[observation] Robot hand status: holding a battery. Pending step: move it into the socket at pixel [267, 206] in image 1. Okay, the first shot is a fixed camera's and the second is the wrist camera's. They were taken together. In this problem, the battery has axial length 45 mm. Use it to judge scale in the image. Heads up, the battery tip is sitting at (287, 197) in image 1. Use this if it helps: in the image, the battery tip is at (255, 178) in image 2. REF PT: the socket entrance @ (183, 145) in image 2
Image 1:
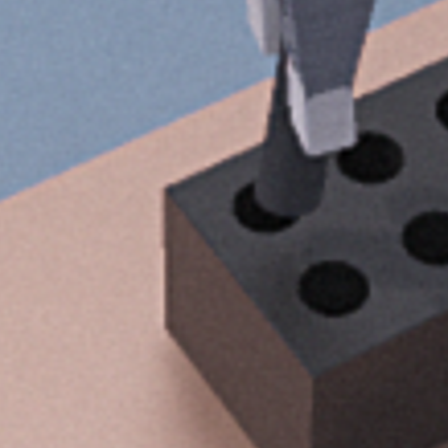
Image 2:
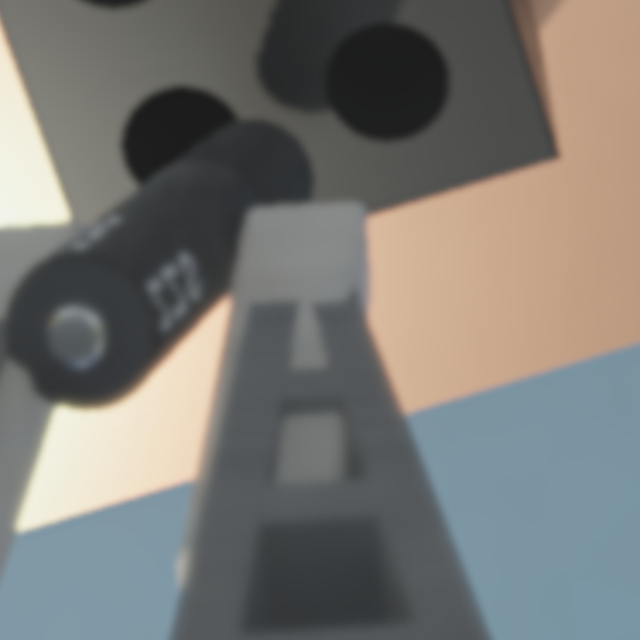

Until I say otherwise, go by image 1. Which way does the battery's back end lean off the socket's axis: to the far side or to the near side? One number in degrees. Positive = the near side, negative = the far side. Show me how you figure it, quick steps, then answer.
If it were straight, the battery would be seen about 39° from end-on
It's seen about 51° from end-on
Its back end leans 51 - 39 = 12° to the far side, so its leading end points to the near side
Answer: -12

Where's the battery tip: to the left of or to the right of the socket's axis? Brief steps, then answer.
Leading end at (287, 197), socket at (267, 206)
Gap along the axis ≈ 11.0 mm
Pushed straight in, it lands at (286, 240)
Its miss has a component of 20.3 px right
Scale that way ≈ 6.3 px/mm
Offset = 20.3 / 6.3 = 3.2 mm
Answer: Right

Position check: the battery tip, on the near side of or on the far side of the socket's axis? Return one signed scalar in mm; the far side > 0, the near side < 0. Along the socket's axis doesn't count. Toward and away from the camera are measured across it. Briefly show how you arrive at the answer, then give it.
Image 1: leading end at (287, 197), socket at (267, 206)
Image 2: leading end at (255, 178), socket at (183, 145)
Let g be the gap along the axis, d the offset away from image 1's camera, and s the offset to the right in image 1
s ≈ 3.2 mm
In image 1 it looks 1.6 mm out along the axis: 0.63 g + 0.78 d = 1.6
In image 2 it looks 6.8 mm across the axis (right is positive): -1.0 d - 0.05 s = 6.8
Solving: g = 11.2 mm, d = -7.0 mm
Answer: -7.0

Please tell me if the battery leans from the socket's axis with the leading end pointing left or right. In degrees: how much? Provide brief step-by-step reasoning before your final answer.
Leading end at (287, 197)
10 mm back along its center line: (296, 147)
If it were straight, that would be at (289, 155)
The difference has a component of 7.1 px right
At about 6.54 px/mm, that's 7.1 / 6.54 = 1.1 mm
Its back end leans asin(1.1 / 10) = 6° that way, so its leading end points left
Answer: Left, 6°
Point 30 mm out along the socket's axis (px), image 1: (270, 82)
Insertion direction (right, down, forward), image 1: [-0.02, 0.57, 0.82]
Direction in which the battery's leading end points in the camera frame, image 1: [-0.13, 0.72, 0.68]
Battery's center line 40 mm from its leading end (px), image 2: (101, 314)
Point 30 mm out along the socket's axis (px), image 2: (133, 289)
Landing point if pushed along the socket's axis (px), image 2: (266, 132)
